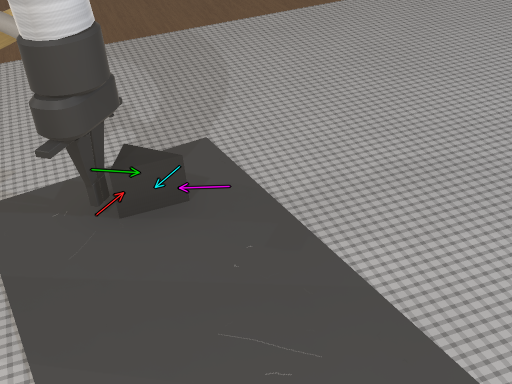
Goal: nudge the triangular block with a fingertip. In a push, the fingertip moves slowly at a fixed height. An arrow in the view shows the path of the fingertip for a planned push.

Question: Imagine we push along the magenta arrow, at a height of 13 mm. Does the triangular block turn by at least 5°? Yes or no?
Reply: No
